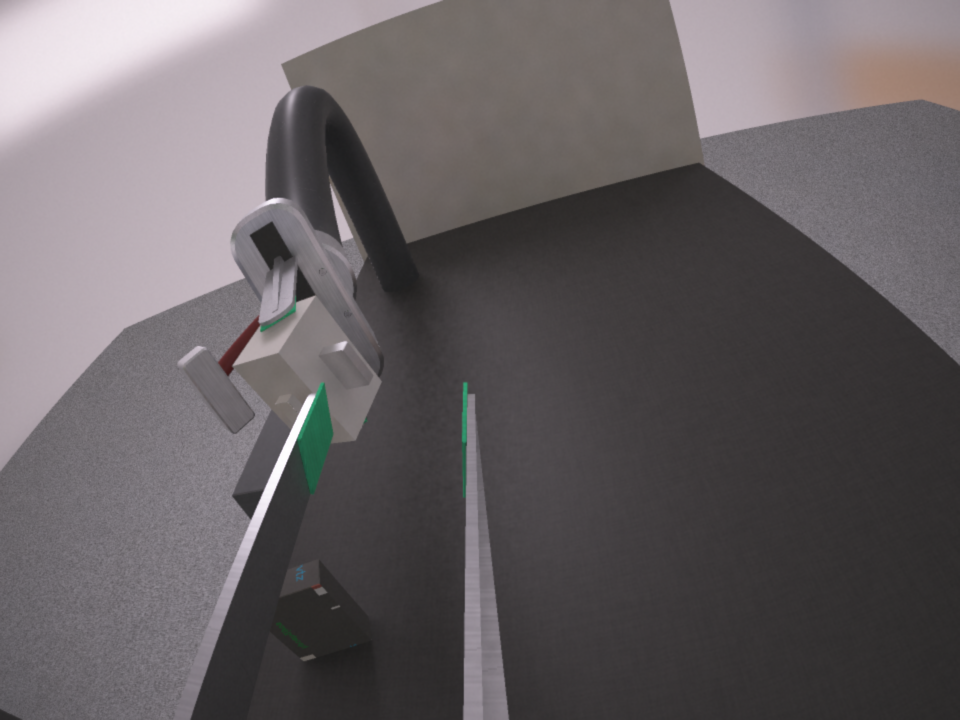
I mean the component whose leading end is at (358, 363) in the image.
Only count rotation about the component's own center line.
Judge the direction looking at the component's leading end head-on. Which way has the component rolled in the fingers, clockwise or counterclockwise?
counterclockwise
